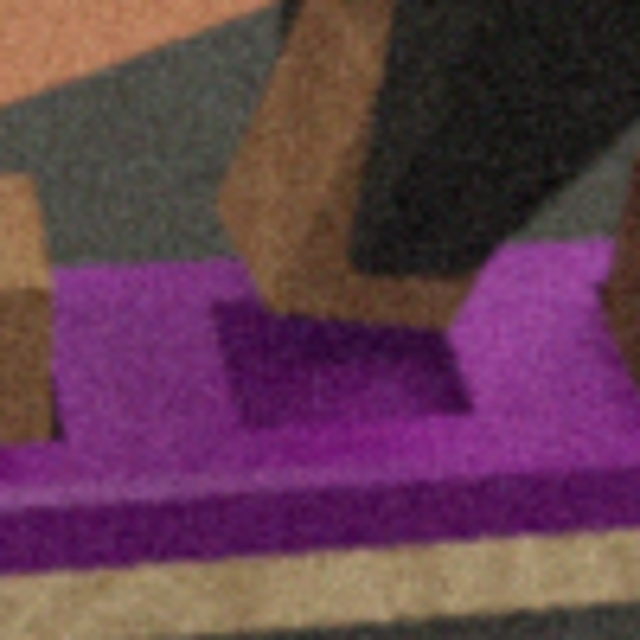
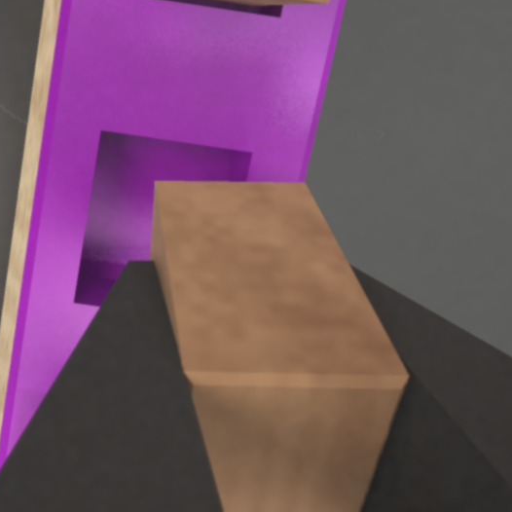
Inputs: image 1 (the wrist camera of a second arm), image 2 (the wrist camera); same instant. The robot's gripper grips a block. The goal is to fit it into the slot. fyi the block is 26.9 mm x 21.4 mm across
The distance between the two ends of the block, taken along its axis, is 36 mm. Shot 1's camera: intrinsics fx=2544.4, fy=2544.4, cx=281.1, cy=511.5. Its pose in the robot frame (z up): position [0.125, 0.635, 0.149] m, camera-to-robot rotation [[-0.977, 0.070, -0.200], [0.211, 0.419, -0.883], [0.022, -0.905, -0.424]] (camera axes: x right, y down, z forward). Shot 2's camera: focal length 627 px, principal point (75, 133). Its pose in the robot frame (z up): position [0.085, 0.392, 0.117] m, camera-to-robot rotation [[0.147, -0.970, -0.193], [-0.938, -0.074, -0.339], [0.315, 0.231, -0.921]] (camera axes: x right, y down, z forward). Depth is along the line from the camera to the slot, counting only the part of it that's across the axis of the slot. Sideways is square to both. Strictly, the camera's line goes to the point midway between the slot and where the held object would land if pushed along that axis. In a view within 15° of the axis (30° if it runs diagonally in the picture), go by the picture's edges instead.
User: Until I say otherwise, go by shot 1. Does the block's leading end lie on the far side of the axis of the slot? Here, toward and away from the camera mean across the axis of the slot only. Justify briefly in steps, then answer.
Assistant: Shot 1: leading end at (330, 271), slot at (340, 356)
Shot 2: leading end at (219, 252), slot at (160, 229)
Let g be the gap along the axis, d the offset away from shot 1's camera, and s the offset to the right in shot 1
s ≈ -2.6 mm
In shot 1 it looks 10.6 mm out along the axis: 0.77 g + 0.64 d = 10.6
In shot 2 it looks 7.3 mm across the axis (right is positive): 0.7 d - 0.71 s = 7.3
Solving: g = 7.3 mm, d = 7.8 mm
=> yes
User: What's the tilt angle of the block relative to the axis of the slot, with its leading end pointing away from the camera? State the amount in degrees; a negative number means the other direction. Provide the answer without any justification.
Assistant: -6
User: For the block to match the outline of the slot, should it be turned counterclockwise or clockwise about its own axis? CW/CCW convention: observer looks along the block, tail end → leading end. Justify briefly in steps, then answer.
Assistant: Across its leading end, its midline runs from (244, 262) to (414, 281)
Matched to the slot, that would run from (240, 253) to (418, 289)
So it's rolled about 8° counterclockwise
=> clockwise
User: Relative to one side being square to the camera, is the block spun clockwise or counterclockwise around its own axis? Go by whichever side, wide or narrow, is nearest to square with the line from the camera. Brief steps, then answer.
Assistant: Across its leading end, its midline runs from (244, 262) to (414, 281)
Square to the camera, that would run from (242, 228) to (419, 315)
So it's rolled about 36° counterclockwise
=> counterclockwise
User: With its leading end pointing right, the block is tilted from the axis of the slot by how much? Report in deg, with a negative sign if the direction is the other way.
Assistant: -16
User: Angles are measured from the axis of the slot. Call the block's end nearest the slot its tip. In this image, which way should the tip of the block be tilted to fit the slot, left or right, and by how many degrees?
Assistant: Right, 16 degrees
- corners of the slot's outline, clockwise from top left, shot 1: (206, 301), (432, 289), (478, 414), (241, 429)
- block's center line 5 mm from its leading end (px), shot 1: (346, 241)
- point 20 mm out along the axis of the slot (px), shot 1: (357, 232)
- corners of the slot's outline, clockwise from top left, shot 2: (100, 130), (252, 152), (216, 323), (73, 303)
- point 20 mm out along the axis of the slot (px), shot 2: (179, 280)
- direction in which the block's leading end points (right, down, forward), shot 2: [0.03, -0.48, 0.88]
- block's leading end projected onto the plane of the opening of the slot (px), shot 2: (209, 235)
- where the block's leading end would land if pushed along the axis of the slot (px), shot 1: (325, 315)
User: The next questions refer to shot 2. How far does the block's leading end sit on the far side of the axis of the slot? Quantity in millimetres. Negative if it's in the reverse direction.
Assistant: 4.4
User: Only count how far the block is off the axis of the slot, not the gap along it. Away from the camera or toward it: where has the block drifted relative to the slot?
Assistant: Away from it
